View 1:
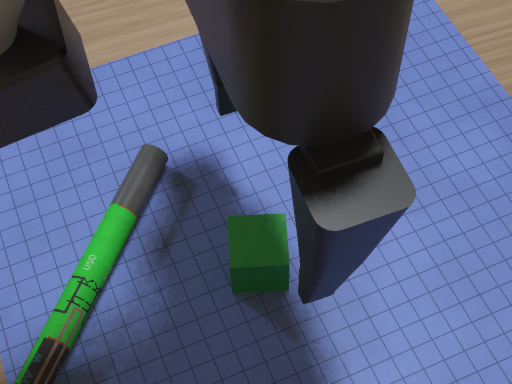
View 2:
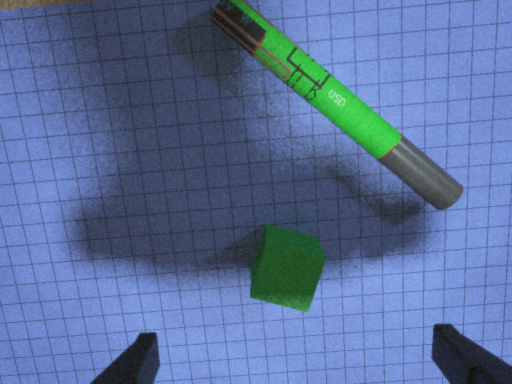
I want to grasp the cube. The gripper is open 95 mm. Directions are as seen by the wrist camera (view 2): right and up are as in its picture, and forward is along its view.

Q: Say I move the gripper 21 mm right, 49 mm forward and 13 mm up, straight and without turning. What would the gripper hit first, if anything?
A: Nothing

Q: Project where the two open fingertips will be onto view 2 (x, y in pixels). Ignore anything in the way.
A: (230, 277) and (425, 271)

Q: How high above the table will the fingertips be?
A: 18 mm
